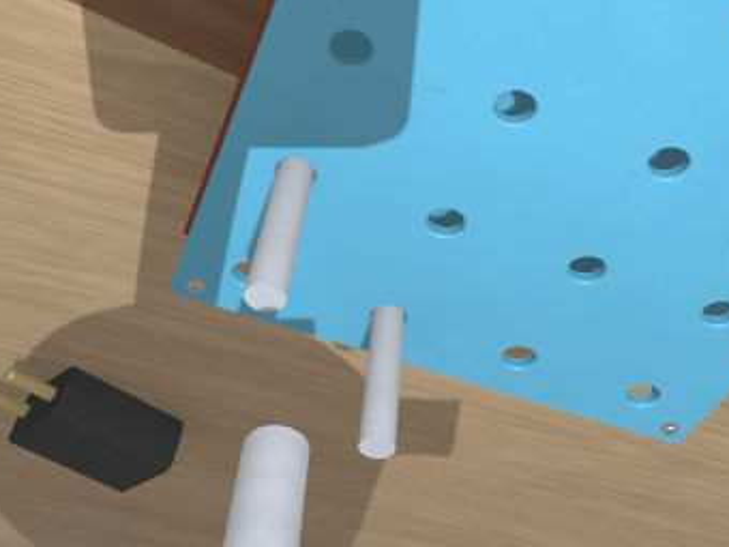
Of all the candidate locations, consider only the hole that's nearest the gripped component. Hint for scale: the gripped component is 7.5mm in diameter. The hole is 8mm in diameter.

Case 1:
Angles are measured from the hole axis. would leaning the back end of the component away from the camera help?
yes

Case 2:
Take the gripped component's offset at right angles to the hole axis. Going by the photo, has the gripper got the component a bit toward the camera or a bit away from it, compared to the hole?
A bit away from the camera, 3.1 mm.

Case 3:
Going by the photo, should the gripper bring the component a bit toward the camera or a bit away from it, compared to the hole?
A bit toward the camera, 3.1 mm.

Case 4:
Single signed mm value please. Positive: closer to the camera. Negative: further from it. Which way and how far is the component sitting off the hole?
-3.1
